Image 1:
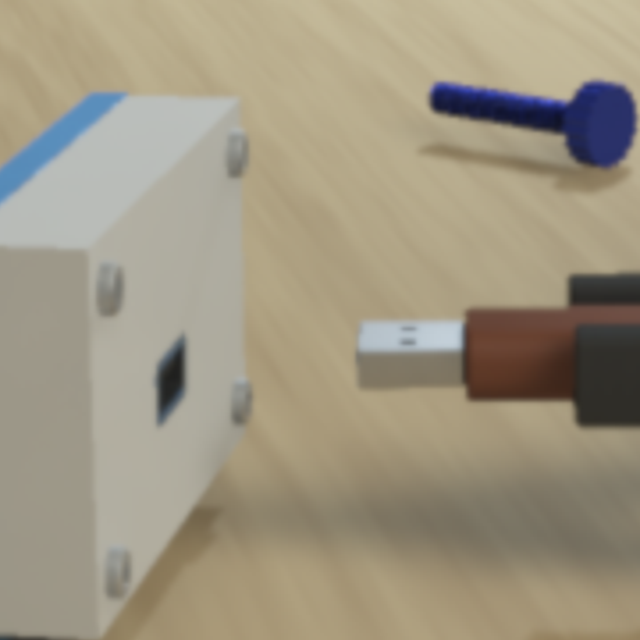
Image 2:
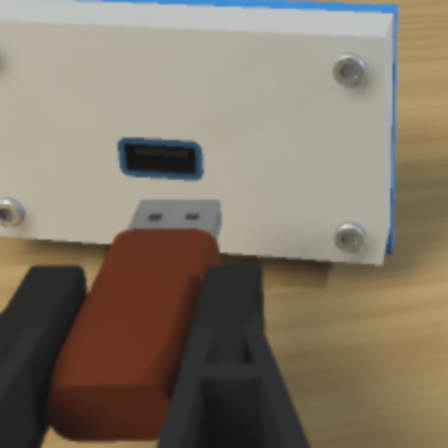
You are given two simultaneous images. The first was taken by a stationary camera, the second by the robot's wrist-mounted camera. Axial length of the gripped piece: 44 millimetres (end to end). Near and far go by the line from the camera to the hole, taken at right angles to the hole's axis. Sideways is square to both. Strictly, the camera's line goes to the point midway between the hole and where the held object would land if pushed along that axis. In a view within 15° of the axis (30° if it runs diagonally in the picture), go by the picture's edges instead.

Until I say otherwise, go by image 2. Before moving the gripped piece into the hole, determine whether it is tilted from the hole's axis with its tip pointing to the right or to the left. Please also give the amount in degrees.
left, 7 deg
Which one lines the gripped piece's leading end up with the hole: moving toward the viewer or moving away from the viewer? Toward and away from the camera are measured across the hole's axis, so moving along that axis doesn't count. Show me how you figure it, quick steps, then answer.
Image 2: tip at (181, 211), hole at (160, 158)
Image 1: tip at (357, 355), hole at (171, 379)
Let g be the gap along the axis, d the offset away from image 2's camera, and s the offset to the right in image 2
s ≈ 7.7 mm
In image 2 it looks 4.4 mm out along the axis: 0.53 g + 0.84 d - 0.04 s = 4.4
In image 1 it looks 20.7 mm out along the axis: 0.98 g - 0.07 d + 0.21 s = 20.7
Solving: g = 19.0 mm, d = -6.4 mm
=> away
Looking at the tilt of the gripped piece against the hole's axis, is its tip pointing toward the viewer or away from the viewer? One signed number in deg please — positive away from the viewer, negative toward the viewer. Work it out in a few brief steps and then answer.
Tip at (181, 211)
30 mm back along its center line: (139, 331)
If it were straight, that would be at (102, 331)
The difference has a component of 18.5 px toward the viewer
At about 6.59 px/mm, that's 18.5 / 6.59 = 2.8 mm
Its tail end leans asin(2.8 / 30) = 5° that way, so its tip points away from the viewer
=> 5
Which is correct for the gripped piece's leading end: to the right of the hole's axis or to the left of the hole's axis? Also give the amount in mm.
right, 7.7 mm
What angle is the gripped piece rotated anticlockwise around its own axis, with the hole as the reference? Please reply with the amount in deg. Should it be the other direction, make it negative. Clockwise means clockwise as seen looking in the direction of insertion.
0
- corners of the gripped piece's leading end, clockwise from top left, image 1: (358, 321), (359, 359), (356, 389), (356, 350)
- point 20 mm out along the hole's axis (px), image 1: (349, 387)
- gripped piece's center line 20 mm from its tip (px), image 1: (536, 353)
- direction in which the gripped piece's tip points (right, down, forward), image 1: [-1.00, 0.01, 0.05]
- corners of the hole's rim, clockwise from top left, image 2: (123, 143), (195, 147), (197, 174), (126, 170)
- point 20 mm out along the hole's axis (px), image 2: (115, 214)
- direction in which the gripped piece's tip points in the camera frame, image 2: [-0.01, -0.37, 0.93]
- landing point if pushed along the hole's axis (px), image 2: (217, 158)
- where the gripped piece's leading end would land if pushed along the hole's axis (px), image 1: (191, 348)
